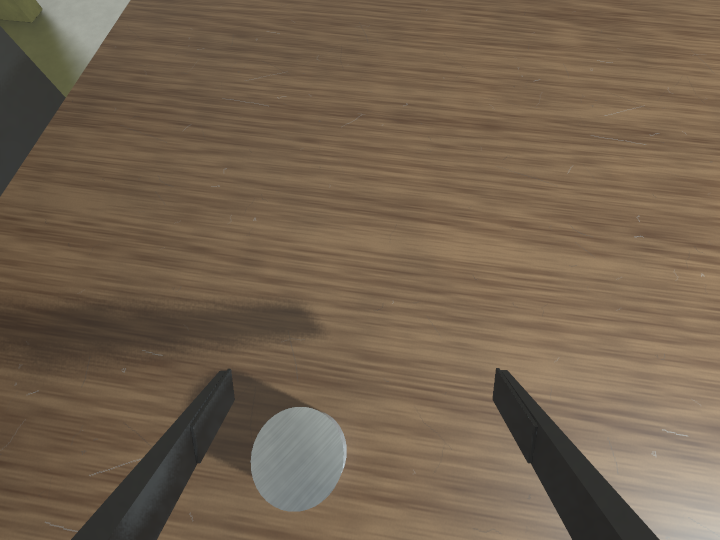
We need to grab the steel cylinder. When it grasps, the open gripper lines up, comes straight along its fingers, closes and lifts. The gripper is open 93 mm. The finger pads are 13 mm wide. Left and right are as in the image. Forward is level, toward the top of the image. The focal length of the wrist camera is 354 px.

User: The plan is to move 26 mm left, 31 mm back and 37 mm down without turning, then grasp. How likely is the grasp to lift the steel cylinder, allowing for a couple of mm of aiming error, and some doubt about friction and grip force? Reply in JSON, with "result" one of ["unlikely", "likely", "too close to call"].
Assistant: {"result": "likely"}

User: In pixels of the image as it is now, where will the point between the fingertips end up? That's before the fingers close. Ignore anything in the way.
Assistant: [301, 469]

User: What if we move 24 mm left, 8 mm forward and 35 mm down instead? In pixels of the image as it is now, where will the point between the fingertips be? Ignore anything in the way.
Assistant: [311, 373]

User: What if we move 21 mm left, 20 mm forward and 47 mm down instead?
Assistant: [320, 351]
